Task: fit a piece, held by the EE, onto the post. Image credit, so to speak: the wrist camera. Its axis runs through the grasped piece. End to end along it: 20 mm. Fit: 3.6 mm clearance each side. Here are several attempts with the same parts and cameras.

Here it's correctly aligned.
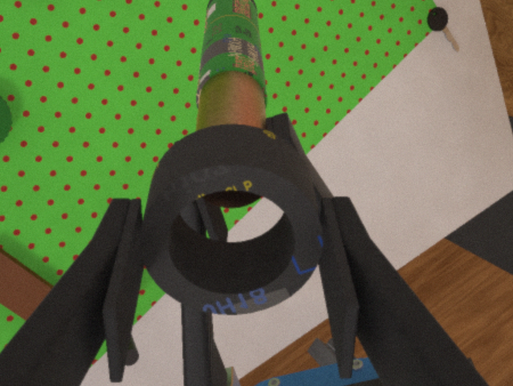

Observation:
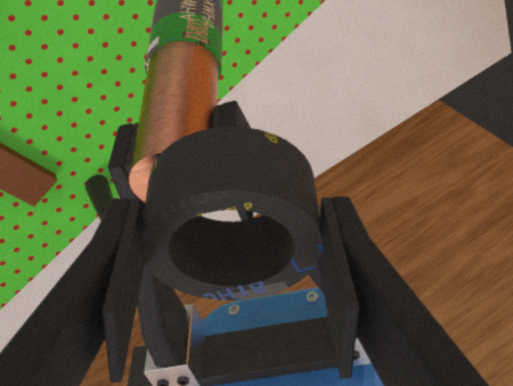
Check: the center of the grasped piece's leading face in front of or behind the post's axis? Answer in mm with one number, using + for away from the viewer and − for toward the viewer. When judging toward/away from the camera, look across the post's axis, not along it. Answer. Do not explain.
-3.4
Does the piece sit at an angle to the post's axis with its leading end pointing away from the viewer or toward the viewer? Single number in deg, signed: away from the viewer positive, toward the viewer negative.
0
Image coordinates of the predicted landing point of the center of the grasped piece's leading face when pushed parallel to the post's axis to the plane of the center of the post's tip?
(231, 175)
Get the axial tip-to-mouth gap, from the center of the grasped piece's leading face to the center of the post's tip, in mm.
3.4

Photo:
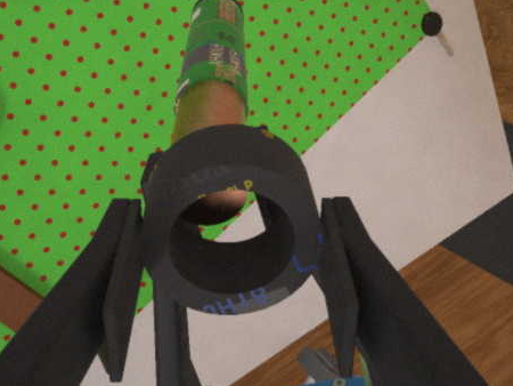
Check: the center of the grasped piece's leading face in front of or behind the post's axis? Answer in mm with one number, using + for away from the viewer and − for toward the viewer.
0.1
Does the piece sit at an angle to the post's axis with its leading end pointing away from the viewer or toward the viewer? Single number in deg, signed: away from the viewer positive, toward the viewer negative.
0
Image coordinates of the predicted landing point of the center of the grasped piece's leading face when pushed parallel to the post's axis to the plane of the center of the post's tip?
(229, 191)
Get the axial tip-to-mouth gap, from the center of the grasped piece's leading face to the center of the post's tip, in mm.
2.1

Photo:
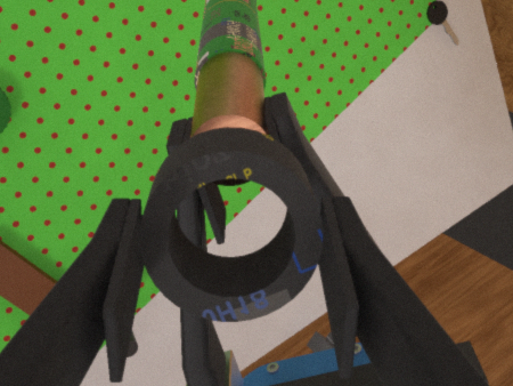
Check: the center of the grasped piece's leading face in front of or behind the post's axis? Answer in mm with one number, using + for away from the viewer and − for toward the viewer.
8.9
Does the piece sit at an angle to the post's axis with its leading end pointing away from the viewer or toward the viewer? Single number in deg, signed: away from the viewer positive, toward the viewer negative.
12
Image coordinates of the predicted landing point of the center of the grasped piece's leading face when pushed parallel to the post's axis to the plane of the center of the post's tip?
(231, 178)
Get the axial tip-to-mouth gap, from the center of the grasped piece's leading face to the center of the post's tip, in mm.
13.1
